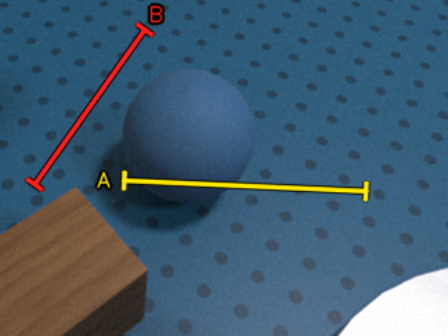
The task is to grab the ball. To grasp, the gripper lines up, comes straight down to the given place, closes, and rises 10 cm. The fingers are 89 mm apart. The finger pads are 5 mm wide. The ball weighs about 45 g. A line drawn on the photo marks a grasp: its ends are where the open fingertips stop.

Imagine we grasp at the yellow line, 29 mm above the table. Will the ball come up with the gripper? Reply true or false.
false
